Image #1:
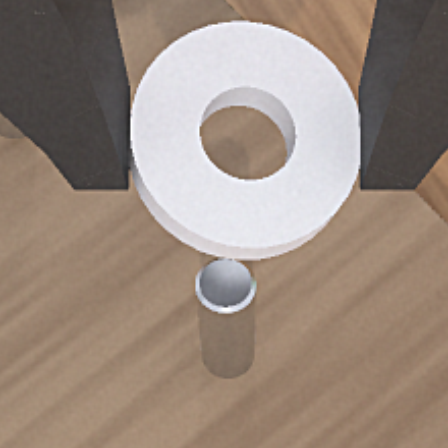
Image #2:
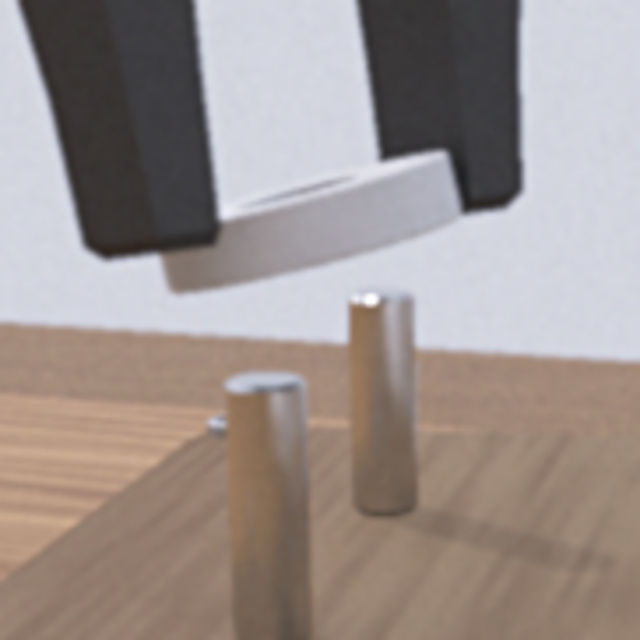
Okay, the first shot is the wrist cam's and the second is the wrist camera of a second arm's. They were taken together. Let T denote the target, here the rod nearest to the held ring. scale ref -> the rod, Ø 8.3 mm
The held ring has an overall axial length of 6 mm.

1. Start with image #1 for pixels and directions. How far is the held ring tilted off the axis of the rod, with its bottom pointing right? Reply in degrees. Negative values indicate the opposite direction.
-8

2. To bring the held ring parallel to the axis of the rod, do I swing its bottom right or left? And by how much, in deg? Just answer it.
8° right

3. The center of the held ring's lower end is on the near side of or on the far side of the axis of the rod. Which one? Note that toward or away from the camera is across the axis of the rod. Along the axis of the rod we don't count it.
far side

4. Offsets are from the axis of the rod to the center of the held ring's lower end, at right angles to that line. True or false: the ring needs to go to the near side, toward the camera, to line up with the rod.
True

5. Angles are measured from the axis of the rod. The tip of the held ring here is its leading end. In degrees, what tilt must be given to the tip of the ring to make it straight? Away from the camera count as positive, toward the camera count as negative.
-10°

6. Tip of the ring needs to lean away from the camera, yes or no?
No
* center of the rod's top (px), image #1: [225, 282]
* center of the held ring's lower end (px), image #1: [240, 150]
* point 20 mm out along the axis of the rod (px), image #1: [223, 214]
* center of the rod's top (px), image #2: [265, 379]
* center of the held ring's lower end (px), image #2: [314, 254]
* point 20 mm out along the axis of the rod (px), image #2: [258, 181]
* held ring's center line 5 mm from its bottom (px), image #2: [301, 203]
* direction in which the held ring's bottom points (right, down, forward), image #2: [0.26, 0.96, 0.12]
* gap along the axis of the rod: 14 mm
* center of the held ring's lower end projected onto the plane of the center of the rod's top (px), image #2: [318, 399]
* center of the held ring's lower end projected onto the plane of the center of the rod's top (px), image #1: [241, 202]

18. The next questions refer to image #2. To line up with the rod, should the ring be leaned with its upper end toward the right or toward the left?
Its upper end should be leaned toward the right.

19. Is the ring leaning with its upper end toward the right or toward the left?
Its upper end is leaning toward the left.
